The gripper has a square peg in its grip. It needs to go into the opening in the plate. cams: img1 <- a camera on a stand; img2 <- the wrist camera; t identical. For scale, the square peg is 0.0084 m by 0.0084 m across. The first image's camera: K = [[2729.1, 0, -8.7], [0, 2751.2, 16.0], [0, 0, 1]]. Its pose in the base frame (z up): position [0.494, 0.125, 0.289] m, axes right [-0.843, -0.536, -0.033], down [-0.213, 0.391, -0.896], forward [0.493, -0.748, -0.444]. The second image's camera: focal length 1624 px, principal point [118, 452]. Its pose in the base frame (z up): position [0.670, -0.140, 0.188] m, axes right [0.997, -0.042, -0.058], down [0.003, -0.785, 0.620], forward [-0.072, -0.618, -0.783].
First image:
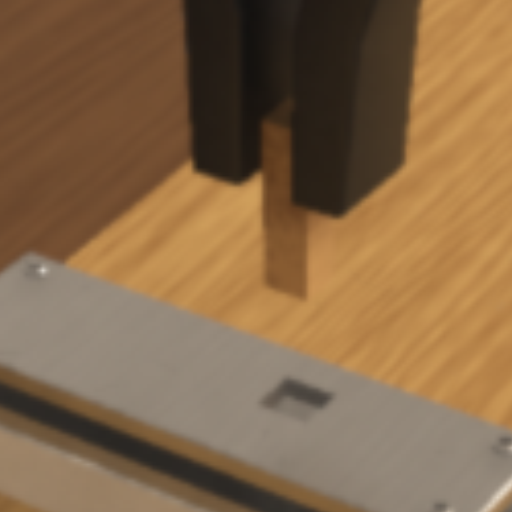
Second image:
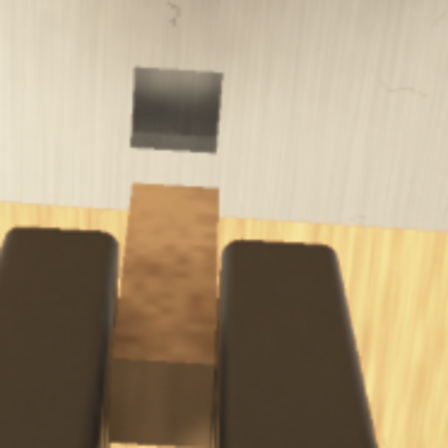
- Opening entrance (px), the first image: [296, 399]
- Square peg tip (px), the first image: [299, 281]
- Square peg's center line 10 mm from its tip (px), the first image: [299, 230]
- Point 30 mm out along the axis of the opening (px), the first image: [299, 245]
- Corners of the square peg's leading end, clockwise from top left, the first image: [263, 286], [290, 261], [334, 276], [308, 301]
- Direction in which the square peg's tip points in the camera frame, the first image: [0.06, 0.88, 0.48]
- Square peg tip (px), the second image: [173, 224]
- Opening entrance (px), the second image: [176, 110]
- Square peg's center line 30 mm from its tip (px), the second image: [161, 394]
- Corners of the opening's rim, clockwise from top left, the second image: [134, 66], [224, 72], [216, 153], [130, 147]
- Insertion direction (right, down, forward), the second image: [0.06, -0.62, 0.78]
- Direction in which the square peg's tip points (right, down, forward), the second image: [0.06, -0.58, 0.81]
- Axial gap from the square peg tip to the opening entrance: 22.6 mm
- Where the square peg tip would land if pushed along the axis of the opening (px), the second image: [179, 118]
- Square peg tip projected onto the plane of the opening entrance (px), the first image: [296, 396]
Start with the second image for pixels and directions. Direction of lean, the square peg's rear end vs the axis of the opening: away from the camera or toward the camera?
Toward
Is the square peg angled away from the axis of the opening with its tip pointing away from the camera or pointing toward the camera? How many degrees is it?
Away, 3°
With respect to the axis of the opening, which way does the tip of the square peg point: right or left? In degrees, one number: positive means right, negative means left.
0
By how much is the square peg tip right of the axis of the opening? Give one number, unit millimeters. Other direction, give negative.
0.4
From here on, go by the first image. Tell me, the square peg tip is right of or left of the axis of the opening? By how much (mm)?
Right, 0.1 mm
